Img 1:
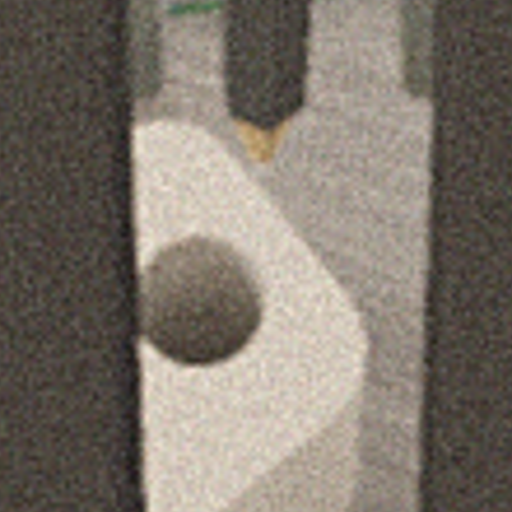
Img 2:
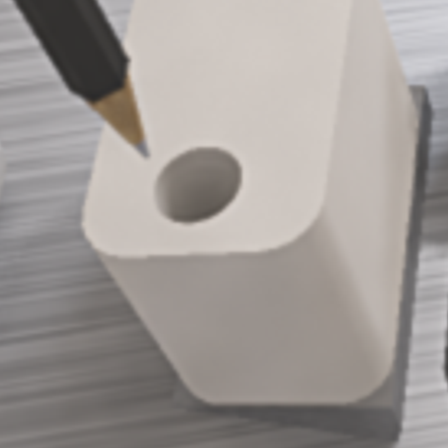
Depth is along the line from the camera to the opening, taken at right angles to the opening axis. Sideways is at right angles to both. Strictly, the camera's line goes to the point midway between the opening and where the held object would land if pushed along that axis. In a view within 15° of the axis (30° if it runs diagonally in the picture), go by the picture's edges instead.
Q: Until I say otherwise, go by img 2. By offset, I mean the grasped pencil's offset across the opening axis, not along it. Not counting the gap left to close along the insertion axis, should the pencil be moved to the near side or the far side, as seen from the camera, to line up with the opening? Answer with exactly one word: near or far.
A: far
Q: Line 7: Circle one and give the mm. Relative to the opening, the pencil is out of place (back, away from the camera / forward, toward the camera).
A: Forward, toward the camera, 7.5 mm
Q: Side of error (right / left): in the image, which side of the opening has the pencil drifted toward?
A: Left
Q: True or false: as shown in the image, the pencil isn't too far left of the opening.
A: False
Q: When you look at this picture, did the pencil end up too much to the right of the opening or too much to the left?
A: left
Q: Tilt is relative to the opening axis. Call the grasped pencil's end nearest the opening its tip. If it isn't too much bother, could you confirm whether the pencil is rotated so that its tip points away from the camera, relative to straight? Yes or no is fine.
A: Yes
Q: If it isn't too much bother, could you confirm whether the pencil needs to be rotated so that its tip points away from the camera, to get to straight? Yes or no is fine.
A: No
